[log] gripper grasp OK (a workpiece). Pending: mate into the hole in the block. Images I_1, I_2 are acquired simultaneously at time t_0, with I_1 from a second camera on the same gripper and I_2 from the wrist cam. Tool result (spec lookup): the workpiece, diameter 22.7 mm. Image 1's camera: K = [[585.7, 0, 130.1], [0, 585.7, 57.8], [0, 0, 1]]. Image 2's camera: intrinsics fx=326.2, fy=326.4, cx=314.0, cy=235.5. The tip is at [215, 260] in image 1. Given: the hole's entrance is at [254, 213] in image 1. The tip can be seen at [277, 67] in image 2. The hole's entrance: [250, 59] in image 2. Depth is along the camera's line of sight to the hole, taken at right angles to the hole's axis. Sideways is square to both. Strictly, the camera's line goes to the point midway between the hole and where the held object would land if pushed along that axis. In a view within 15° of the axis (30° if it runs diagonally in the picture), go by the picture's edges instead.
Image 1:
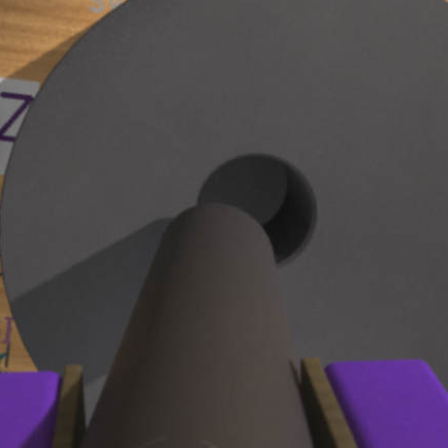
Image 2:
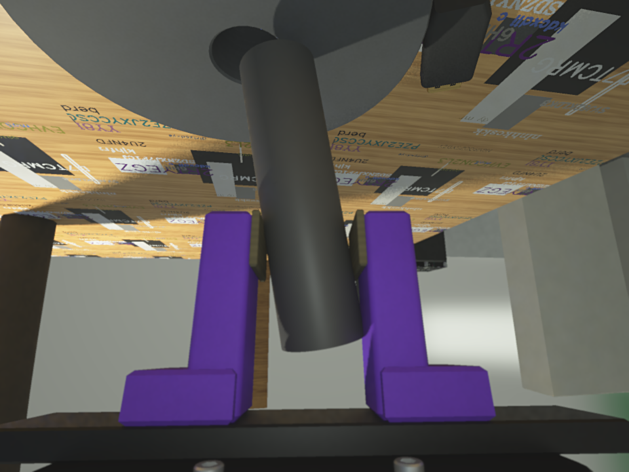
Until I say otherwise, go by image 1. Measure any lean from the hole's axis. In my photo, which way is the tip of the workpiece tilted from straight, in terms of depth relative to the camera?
Away from the camera
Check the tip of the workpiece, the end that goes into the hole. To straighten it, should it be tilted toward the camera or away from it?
Toward the camera
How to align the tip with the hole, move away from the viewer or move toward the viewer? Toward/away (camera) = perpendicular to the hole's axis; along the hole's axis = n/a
toward
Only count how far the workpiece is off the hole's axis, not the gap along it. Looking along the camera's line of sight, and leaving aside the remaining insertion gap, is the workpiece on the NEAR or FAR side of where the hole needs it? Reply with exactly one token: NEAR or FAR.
FAR
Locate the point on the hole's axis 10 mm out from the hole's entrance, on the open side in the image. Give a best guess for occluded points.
[265, 231]
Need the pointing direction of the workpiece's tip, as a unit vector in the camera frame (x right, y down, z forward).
[0.17, 0.00, 0.99]
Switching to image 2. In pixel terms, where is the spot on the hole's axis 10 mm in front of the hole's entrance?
[249, 86]
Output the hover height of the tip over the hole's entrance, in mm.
8 mm
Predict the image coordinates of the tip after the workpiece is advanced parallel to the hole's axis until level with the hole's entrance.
[277, 45]
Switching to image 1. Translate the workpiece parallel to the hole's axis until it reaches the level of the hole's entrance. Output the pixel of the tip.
[210, 244]
